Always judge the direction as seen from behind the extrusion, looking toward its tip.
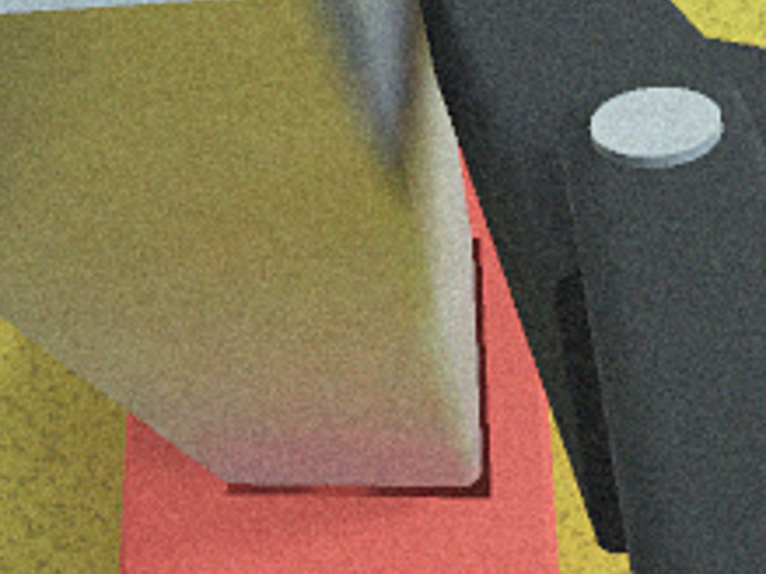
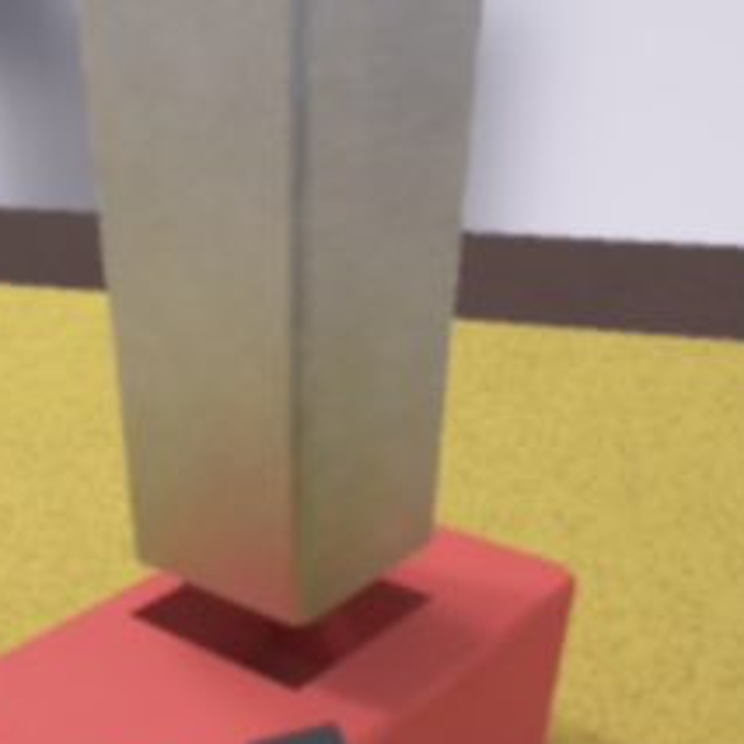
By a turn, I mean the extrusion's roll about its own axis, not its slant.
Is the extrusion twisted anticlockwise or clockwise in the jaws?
clockwise
